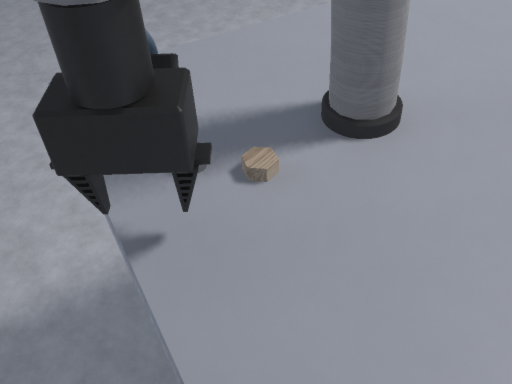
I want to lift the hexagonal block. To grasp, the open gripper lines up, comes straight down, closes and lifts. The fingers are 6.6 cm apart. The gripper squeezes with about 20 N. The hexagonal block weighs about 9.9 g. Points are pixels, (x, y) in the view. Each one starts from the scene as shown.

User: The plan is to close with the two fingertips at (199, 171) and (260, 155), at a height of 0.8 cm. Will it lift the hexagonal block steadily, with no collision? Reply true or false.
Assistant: false

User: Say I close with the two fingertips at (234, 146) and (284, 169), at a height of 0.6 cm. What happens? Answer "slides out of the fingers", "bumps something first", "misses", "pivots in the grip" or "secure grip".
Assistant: secure grip

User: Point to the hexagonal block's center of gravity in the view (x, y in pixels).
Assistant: (260, 164)

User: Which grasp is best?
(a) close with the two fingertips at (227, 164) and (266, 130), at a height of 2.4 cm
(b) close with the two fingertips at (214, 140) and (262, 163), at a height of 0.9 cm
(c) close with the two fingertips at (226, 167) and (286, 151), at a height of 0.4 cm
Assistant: (c)

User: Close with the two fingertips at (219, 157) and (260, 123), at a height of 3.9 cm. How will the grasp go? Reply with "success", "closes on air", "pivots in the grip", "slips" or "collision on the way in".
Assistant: closes on air
